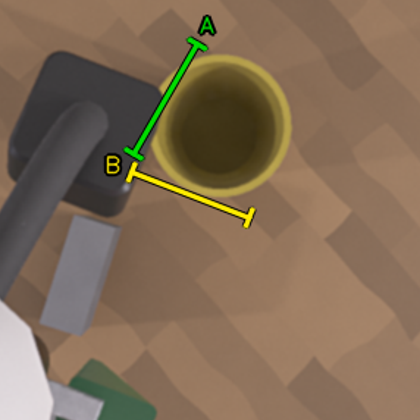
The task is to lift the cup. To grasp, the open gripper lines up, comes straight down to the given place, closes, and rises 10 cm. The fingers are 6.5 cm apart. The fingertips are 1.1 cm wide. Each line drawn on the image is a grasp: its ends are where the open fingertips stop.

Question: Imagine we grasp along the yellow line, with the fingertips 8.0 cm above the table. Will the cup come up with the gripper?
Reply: No.
